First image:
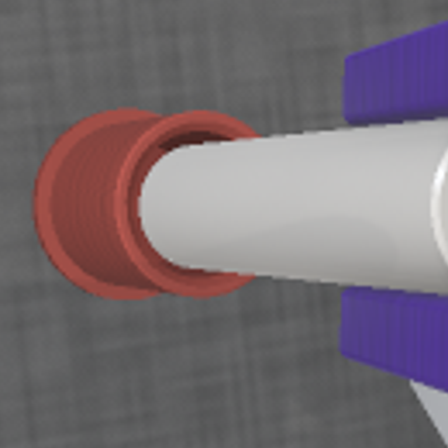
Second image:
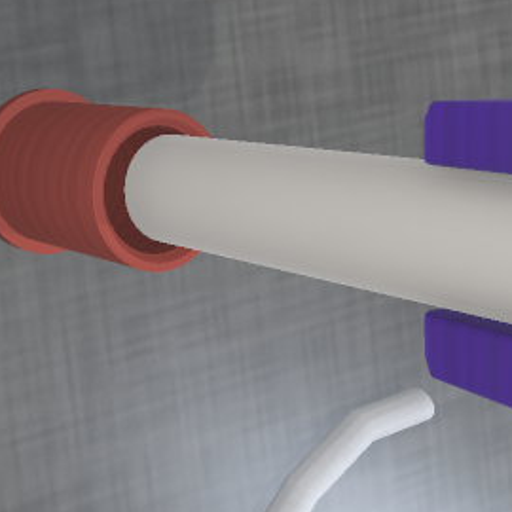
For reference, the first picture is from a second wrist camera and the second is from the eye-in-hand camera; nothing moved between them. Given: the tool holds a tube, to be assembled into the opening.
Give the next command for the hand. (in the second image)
It's lined up and straight, so push it straight in.
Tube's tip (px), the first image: (197, 206)
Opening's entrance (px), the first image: (204, 204)
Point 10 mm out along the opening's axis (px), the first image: (236, 204)
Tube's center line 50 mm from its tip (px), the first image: (401, 206)
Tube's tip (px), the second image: (168, 188)
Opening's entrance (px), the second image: (162, 190)
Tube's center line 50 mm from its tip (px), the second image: (494, 242)
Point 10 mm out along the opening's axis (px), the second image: (211, 198)
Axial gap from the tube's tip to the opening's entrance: 0 mm
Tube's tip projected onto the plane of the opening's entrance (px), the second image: (168, 187)
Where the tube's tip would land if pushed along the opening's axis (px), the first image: (196, 206)
